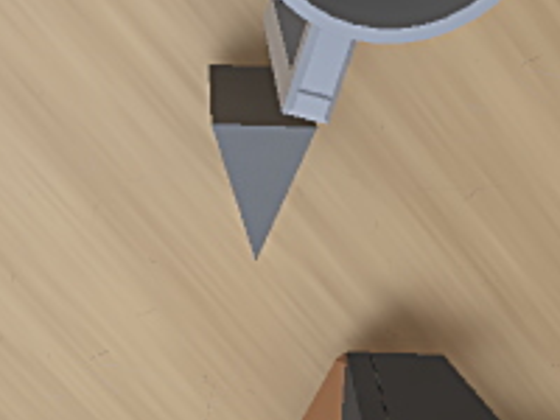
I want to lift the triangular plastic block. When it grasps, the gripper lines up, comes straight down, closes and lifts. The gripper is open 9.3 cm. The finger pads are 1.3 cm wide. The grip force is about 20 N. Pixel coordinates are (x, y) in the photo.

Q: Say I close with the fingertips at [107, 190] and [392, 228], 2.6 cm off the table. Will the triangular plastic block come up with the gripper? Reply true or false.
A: true
